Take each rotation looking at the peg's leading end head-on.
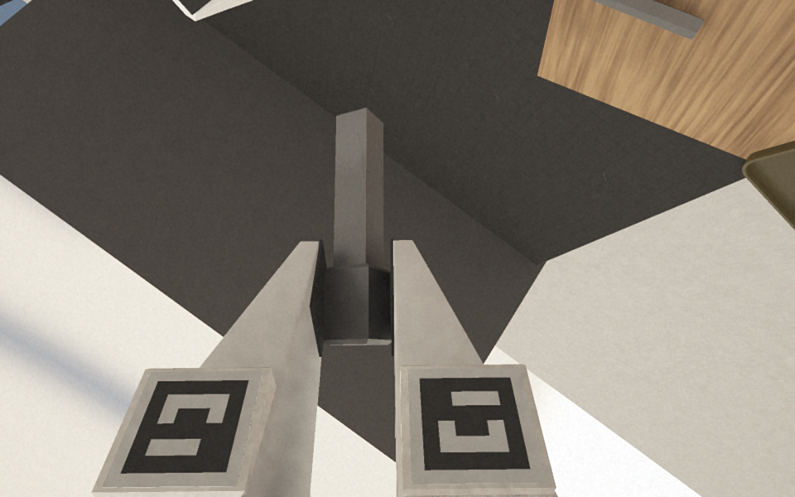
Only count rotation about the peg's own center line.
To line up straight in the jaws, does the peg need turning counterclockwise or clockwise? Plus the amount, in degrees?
counterclockwise, 27°

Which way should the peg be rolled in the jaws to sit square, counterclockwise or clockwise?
counterclockwise
